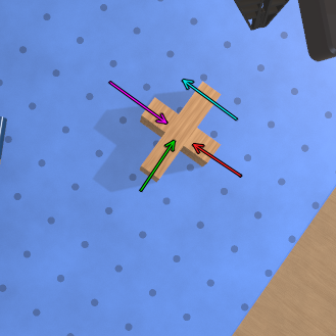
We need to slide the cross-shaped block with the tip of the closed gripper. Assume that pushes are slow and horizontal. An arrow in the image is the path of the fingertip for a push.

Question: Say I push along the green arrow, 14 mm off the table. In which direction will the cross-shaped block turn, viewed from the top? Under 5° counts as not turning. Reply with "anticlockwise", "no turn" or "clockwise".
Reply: no turn
